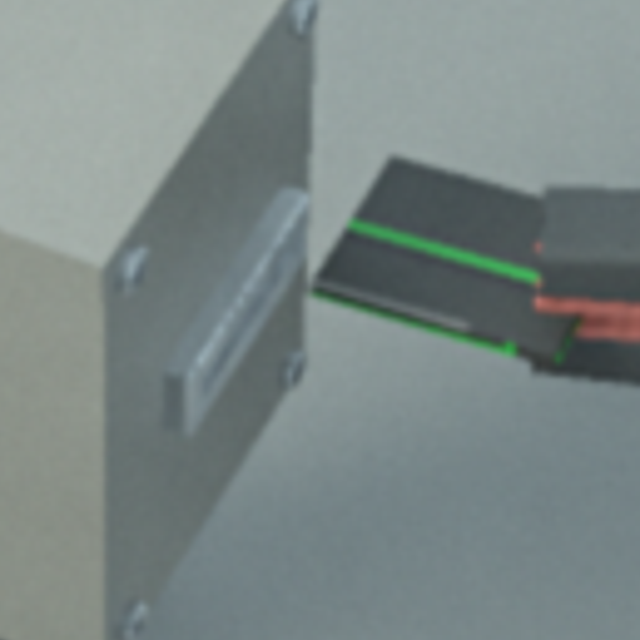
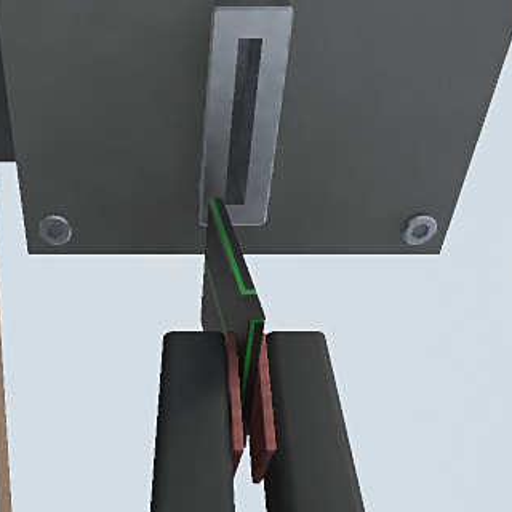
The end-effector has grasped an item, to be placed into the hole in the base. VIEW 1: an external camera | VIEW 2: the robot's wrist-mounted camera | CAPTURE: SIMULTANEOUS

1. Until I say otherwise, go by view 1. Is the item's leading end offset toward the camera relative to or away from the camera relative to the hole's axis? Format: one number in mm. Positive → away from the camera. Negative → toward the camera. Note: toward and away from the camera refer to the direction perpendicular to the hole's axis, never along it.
17

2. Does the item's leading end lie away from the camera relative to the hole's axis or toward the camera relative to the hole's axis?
Away

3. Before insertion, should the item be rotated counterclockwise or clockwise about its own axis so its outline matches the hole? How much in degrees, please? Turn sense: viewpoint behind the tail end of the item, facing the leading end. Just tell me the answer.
0°

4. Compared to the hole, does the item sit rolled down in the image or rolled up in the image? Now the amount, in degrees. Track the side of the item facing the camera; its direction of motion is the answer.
0°

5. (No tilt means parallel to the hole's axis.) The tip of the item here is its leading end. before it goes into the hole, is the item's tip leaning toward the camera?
no

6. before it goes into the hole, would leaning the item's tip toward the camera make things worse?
no
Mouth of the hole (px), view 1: (250, 315)
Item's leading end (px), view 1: (350, 224)
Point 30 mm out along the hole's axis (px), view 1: (481, 401)
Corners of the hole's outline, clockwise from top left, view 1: (296, 235), (295, 254), (203, 397), (203, 378)
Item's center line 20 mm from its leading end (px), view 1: (501, 268)
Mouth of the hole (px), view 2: (241, 128)
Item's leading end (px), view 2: (210, 262)
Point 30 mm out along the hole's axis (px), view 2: (269, 225)
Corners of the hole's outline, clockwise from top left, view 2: (238, 38), (262, 38), (244, 204), (224, 204)
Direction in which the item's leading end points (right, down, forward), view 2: [-0.09, -0.67, 0.74]
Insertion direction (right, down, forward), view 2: [0.00, -0.67, 0.74]
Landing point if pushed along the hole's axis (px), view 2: (208, 253)
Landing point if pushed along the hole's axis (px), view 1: (327, 215)

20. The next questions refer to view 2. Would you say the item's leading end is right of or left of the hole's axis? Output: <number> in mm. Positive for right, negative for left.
-9

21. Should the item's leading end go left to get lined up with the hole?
No

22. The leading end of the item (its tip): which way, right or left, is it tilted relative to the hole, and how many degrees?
Left, 5°

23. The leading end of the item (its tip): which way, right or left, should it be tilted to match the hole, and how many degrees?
Right, 5°
